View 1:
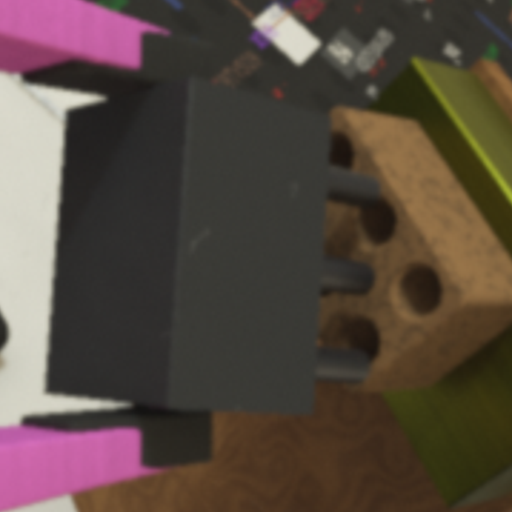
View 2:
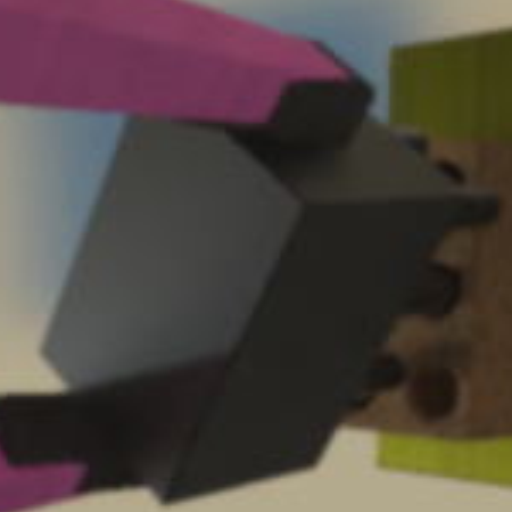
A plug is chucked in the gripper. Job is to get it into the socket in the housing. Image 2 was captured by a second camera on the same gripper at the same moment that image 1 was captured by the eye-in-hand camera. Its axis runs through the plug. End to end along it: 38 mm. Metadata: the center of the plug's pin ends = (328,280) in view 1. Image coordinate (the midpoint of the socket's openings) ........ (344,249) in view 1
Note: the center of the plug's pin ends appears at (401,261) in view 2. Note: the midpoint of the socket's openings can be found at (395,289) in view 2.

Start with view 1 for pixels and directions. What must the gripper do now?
Swing the plug's back end 5 degrees down in the image and 4 degrees toward the camera, pivoting on its leading end. Roll it 36 degrees counterclockwise, as seen from its back end. Shift the plug 0.0044 m up in the image. Then slide it straight in.
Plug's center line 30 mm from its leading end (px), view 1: (166,254)
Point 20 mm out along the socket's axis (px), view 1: (249,244)
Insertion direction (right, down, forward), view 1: [0.75, 0.00, 0.66]
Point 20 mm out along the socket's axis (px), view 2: (281,284)
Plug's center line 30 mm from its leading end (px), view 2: (216,281)
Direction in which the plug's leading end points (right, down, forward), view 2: [0.75, -0.11, 0.65]
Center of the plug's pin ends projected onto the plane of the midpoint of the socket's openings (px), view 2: (416,262)
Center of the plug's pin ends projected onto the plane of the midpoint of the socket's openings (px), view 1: (341,280)
